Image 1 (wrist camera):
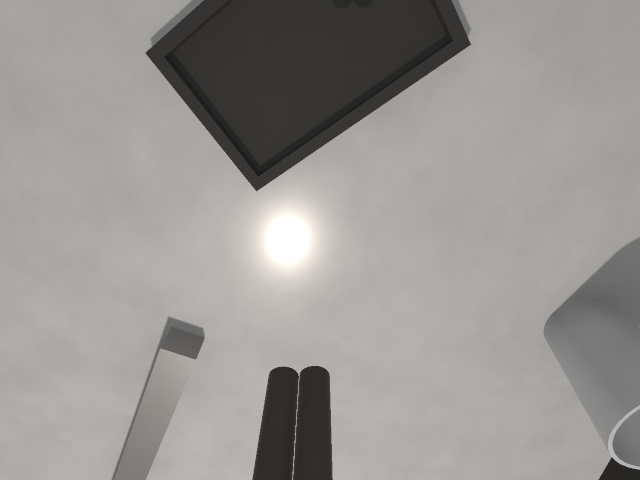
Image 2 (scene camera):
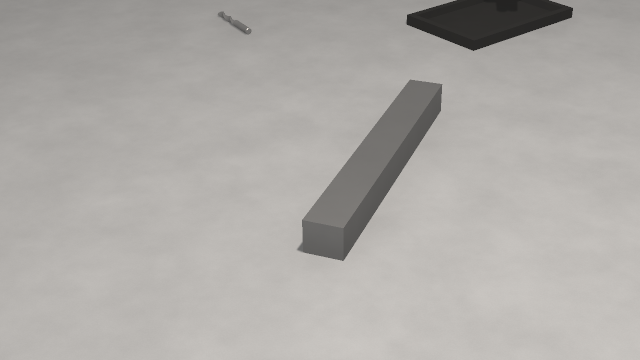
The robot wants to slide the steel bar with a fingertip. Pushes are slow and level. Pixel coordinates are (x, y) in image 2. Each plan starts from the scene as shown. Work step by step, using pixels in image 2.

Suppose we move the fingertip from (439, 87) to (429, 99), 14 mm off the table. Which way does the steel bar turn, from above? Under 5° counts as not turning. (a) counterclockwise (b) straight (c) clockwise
Center of mass: (381, 157)
The line of the push goes through the center of mass.
That leaves almost no lever to turn it.
Answer: b

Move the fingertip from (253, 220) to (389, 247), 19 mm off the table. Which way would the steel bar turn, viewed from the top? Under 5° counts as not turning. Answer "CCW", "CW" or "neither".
Center of mass: (381, 157)
Looking along the push, its line passes 132 mm right of the center of mass.
Pushing on the right turns it counterclockwise.
Answer: CCW

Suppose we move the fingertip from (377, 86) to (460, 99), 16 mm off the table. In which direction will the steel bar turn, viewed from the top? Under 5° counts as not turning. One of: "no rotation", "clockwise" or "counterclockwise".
Center of mass: (381, 157)
Looking along the push, its line passes 131 mm left of the center of mass.
Pushing on the left turns it clockwise.
Answer: clockwise

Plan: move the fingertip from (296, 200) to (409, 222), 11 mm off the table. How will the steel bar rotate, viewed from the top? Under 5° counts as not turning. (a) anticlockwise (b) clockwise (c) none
Center of mass: (381, 157)
Looking along the push, its line passes 83 mm right of the center of mass.
Pushing on the right turns it counterclockwise.
Answer: a

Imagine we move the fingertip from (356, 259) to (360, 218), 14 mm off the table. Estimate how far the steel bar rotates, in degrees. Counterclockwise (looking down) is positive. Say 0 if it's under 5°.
Center of mass: (381, 157)
Looking along the push, its line passes 11 mm left of the center of mass.
The fingertip meets that side 74° from head-on, so it slides along it, and the force ends up near the center of mass.
Answer: 0

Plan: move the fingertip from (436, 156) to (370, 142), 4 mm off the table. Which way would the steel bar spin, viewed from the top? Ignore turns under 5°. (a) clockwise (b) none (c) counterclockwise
Center of mass: (381, 157)
Looking along the push, its line passes 39 mm right of the center of mass.
Pushing on the right turns it counterclockwise.
Answer: c
